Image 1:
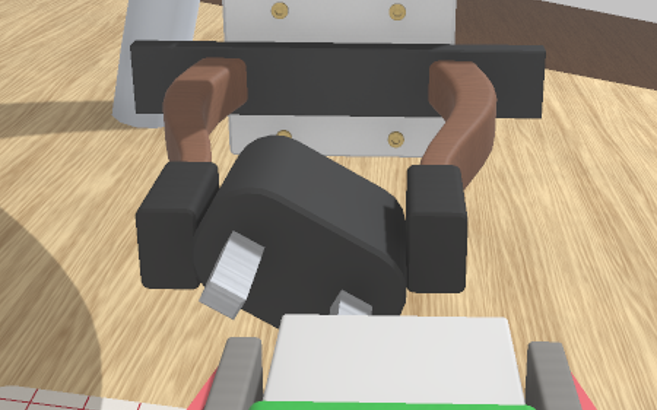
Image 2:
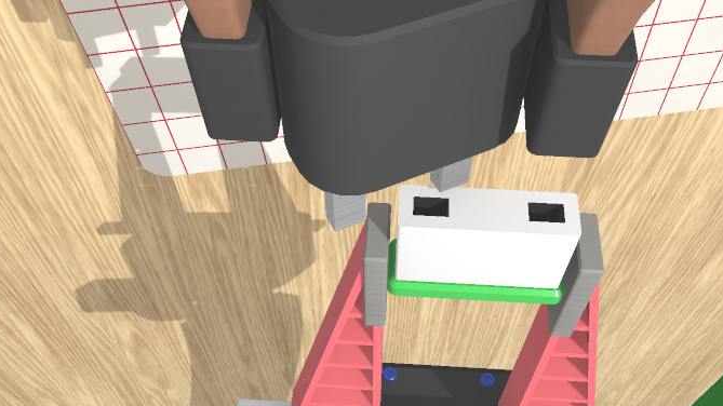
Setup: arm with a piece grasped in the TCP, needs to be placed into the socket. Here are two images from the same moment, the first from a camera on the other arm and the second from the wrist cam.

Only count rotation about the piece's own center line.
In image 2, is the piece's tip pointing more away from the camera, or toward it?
Away
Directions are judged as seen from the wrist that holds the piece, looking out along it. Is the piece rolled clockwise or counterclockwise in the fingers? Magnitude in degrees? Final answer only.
30° counterclockwise
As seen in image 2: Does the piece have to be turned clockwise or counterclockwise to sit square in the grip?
Clockwise
